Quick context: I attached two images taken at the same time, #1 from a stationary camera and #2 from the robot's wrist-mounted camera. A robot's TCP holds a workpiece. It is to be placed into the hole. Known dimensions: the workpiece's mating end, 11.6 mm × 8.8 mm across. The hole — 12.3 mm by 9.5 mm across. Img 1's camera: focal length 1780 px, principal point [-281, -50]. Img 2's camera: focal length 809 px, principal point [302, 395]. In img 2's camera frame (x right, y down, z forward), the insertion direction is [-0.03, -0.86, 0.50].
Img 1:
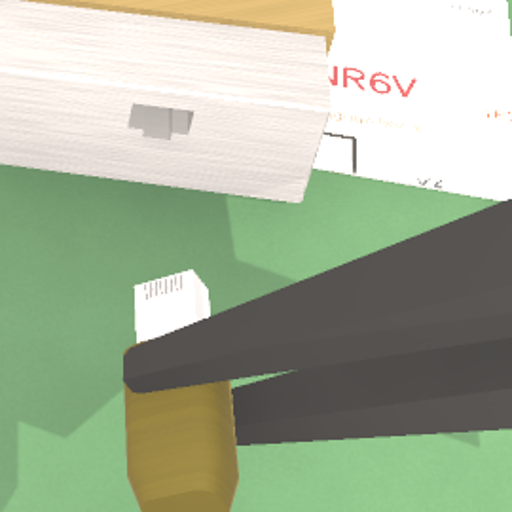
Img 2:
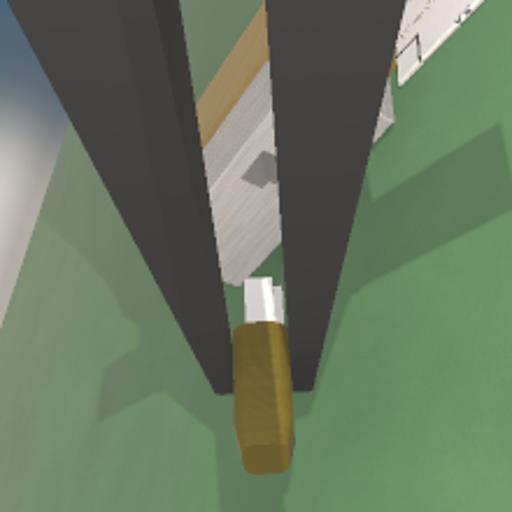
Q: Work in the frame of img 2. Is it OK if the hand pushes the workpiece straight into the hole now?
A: Not yet. Tilt the workpiece's tail end 2 degrees away from the camera, pivoting on its tip. Turn it 35 degrees clockwise, as seen from its tail end. Shift the workpiece 1 mm right and 2 mm away from the camera. Then slide it straight in.
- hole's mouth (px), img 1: [160, 119]
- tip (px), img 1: [170, 286]
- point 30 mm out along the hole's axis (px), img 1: [160, 233]
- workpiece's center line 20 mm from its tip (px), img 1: [176, 378]
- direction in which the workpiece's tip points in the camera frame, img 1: [0.13, -0.67, 0.73]
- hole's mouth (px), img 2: [262, 169]
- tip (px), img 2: [259, 292]
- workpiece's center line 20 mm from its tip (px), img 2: [262, 360]
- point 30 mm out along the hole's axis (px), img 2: [263, 254]
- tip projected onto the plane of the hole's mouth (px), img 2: [259, 163]
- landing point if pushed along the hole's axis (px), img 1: [170, 113]
